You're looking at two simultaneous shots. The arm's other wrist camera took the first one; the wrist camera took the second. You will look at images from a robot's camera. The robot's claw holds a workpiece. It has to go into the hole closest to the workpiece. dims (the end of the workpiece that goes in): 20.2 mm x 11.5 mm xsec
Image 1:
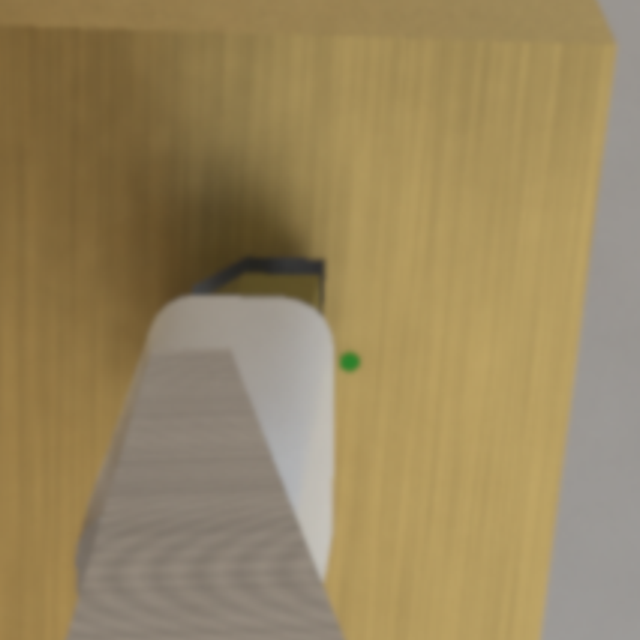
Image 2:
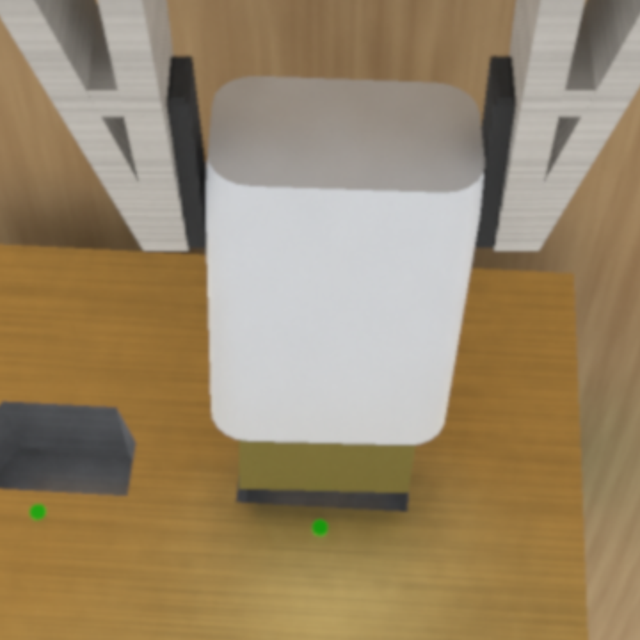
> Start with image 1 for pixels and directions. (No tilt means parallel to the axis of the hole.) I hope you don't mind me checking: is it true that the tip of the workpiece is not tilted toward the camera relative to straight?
Yes
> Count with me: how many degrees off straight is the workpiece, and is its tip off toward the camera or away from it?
3 degrees, away from the camera.
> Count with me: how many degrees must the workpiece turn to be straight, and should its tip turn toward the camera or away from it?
3 degrees, toward the camera.
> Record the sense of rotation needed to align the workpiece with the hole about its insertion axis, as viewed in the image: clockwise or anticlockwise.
clockwise
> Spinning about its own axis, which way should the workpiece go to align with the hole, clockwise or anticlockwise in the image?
It should go clockwise.
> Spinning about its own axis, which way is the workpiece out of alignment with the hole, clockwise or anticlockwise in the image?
It's out anticlockwise.
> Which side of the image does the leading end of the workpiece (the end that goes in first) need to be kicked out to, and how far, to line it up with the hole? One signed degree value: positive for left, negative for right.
8°
